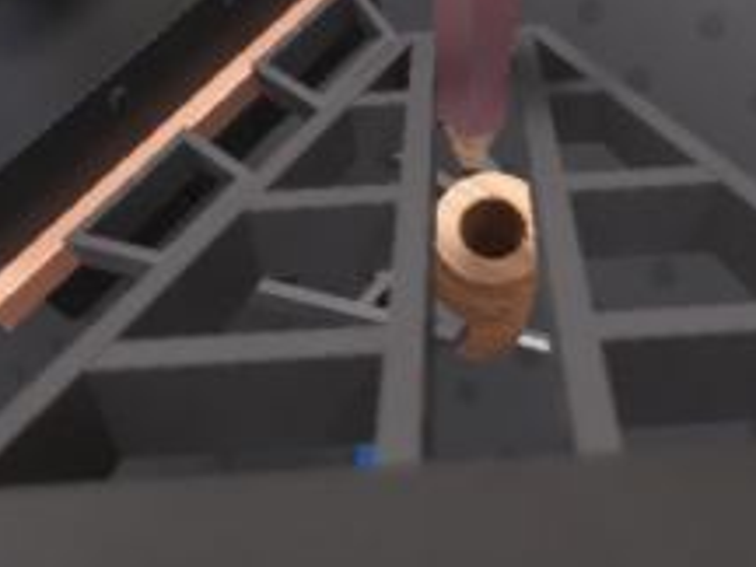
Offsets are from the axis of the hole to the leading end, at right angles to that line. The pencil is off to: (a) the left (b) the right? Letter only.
a

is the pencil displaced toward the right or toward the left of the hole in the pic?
toward the left

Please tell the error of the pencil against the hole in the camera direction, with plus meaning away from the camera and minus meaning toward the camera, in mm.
+2.6 mm

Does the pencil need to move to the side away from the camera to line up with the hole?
No

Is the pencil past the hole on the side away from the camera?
Yes
